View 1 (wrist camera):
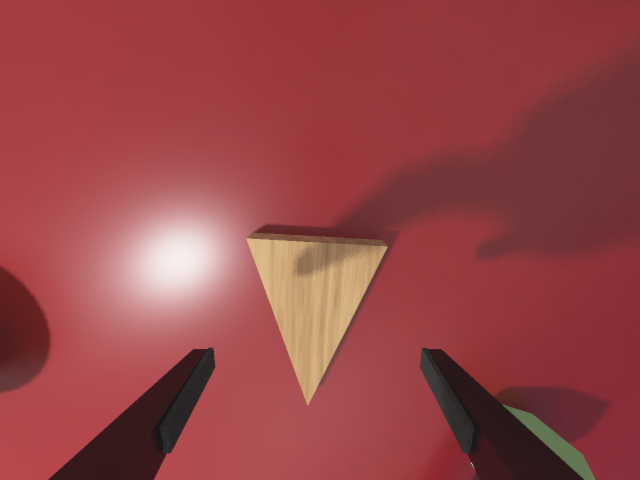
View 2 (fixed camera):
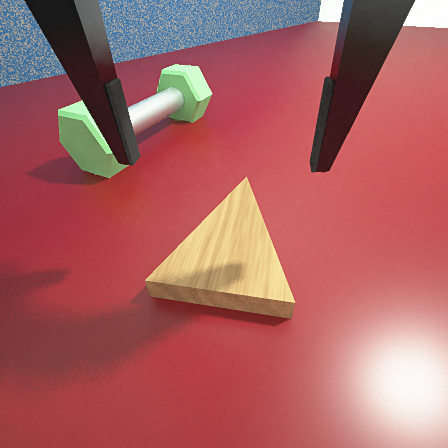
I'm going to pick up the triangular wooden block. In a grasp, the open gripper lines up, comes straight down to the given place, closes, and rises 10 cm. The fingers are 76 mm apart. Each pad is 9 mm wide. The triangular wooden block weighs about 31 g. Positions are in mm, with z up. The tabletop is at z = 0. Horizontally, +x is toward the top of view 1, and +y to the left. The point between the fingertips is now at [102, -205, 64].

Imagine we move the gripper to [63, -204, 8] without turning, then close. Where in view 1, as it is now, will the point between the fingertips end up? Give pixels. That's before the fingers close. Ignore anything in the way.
[316, 353]

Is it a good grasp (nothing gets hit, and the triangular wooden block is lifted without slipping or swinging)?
Yes.

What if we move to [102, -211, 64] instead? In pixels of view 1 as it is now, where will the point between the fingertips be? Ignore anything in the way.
[334, 357]

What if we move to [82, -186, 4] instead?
[286, 321]

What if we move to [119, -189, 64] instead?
[272, 313]

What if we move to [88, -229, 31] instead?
[367, 337]

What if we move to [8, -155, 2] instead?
[242, 419]

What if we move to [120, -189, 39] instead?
[282, 284]

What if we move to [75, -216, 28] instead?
[339, 357]

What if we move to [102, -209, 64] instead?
[327, 357]
